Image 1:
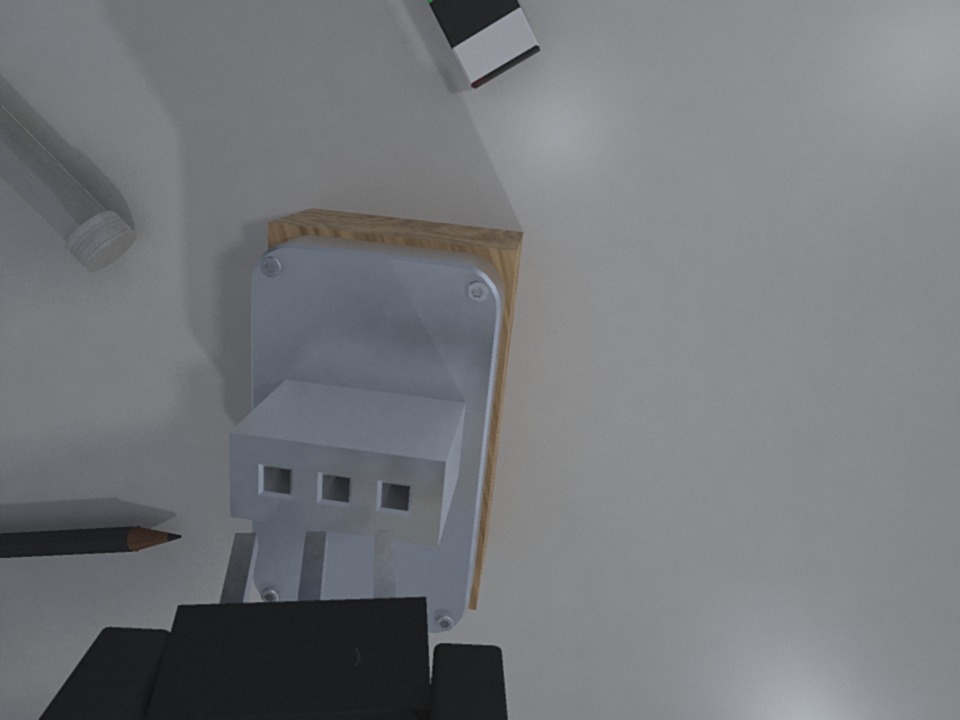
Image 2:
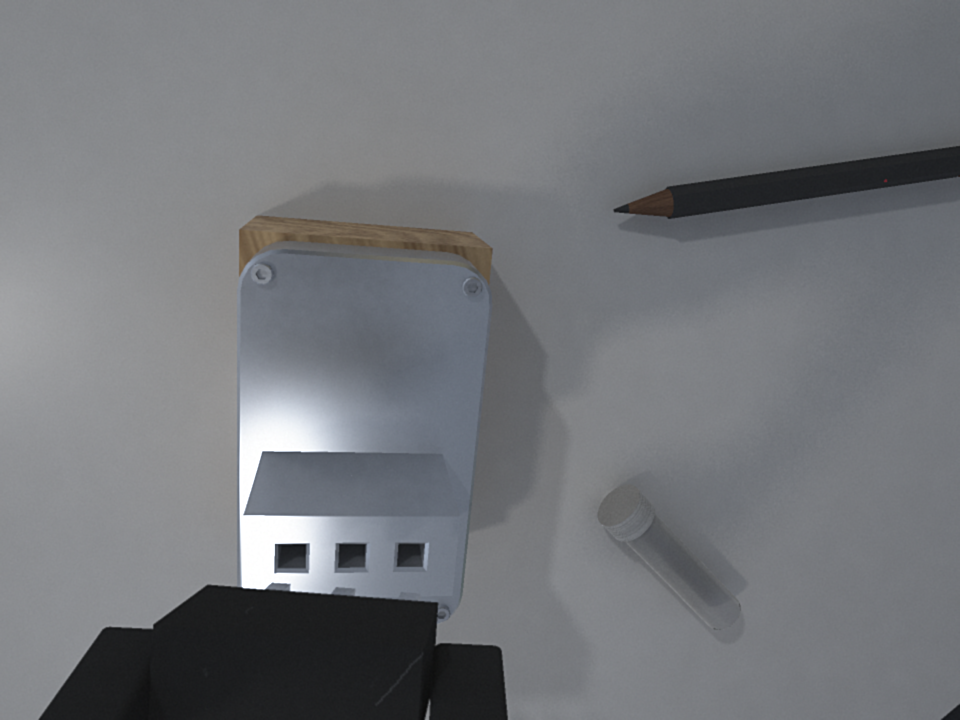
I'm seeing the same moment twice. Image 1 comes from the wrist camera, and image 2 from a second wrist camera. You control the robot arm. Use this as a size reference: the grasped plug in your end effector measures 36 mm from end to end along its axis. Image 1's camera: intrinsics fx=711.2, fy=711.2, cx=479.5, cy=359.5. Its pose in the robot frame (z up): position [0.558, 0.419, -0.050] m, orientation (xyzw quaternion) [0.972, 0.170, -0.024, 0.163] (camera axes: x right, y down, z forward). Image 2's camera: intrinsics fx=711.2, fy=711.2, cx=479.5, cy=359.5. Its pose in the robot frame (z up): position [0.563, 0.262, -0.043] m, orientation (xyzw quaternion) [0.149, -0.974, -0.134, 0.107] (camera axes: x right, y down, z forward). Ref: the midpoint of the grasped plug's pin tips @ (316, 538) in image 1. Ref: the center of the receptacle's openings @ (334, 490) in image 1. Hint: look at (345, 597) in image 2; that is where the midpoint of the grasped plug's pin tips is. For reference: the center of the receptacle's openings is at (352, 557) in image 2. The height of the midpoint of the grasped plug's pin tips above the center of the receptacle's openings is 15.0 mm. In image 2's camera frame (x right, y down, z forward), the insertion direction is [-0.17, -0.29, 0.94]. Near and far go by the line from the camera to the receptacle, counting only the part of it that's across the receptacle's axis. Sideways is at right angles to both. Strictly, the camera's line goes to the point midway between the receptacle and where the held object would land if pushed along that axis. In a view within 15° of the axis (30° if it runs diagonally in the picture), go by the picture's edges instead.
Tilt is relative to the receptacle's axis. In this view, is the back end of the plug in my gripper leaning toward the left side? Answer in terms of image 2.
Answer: Yes

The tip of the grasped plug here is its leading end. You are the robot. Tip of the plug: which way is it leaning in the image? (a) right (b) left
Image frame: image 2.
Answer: a

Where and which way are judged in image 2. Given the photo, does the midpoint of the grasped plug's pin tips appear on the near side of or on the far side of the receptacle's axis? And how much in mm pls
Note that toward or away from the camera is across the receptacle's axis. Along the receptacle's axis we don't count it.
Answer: Near side, 1 mm

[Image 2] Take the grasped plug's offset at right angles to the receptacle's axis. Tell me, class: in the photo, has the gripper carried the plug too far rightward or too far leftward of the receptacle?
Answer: It has carried it too far leftward.

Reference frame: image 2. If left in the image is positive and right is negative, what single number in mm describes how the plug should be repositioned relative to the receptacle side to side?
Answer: -1 mm

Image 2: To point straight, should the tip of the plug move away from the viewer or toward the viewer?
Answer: toward
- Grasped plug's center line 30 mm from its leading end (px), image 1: (299, 701)
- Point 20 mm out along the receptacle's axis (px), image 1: (300, 546)
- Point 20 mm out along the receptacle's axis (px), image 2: (352, 620)
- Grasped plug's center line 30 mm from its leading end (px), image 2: (296, 667)
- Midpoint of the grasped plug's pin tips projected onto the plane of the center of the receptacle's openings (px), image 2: (345, 552)
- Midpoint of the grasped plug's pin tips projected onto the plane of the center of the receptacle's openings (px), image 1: (341, 496)
